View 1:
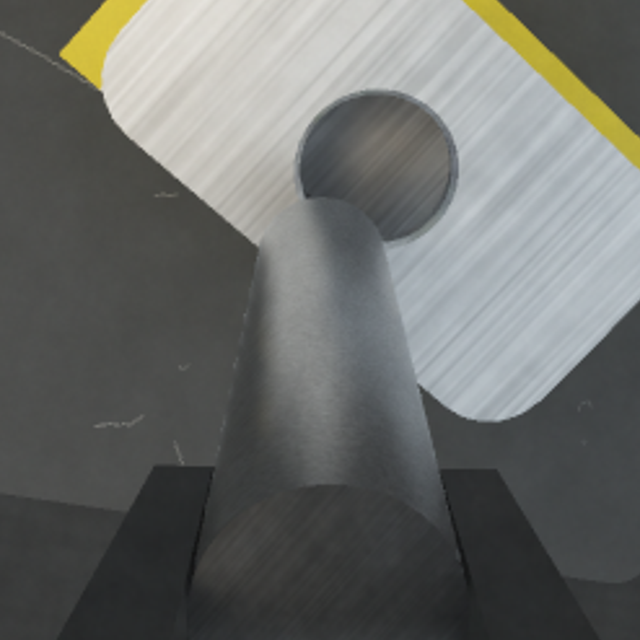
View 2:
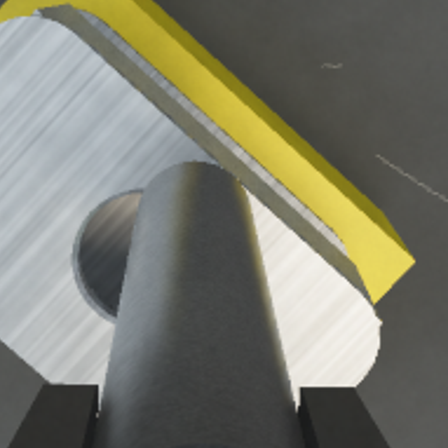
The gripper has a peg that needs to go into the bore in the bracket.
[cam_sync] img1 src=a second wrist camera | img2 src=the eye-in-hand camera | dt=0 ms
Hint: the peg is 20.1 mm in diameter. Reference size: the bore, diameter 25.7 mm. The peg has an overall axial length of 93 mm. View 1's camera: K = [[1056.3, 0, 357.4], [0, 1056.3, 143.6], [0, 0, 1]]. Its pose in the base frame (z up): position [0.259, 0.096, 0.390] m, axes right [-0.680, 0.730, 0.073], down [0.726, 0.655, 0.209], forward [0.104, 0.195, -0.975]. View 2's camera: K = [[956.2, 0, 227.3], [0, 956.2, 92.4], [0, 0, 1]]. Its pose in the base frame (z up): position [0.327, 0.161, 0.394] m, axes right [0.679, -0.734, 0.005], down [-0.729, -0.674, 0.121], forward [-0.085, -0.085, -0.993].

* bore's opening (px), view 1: (376, 171)
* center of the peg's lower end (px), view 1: (321, 259)
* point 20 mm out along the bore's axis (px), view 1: (389, 202)
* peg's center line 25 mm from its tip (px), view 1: (322, 310)
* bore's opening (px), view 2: (145, 260)
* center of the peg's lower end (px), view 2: (194, 217)
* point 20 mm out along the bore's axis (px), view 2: (135, 296)
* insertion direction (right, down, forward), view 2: [0.00, -0.12, 0.99]
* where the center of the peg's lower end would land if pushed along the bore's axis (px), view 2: (196, 201)
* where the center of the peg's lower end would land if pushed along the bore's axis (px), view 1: (319, 237)

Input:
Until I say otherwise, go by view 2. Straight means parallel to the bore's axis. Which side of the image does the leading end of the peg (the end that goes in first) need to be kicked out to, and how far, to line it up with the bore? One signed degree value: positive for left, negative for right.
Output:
-2°

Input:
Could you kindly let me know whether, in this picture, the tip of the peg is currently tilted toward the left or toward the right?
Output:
The tip is tilted toward the left.

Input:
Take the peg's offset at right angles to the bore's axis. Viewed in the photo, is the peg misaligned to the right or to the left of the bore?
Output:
Right

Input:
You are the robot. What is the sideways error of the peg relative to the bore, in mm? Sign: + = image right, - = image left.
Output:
+7 mm

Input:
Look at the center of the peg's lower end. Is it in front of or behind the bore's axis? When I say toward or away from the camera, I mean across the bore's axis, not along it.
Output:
in front

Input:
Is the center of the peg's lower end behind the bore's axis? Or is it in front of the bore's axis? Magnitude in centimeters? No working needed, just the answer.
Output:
1.3 cm in front

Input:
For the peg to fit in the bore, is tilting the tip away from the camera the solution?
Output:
Yes

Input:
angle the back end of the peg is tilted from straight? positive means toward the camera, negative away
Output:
-2°
